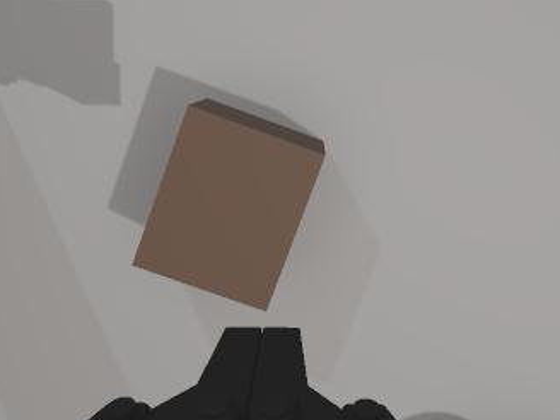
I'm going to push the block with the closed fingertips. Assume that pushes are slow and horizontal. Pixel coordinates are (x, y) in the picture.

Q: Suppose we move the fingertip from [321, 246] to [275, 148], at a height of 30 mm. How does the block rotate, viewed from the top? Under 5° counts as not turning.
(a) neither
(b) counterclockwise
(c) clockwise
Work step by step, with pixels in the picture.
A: In the picture, it goes mostly up.
The center of mass is at [234, 198]. Projected to the push's height, it's at [231, 205].
The push's line passes right of the center of mass.
Pushing up, right of the center of mass, turns it counterclockwise.
Answer: b
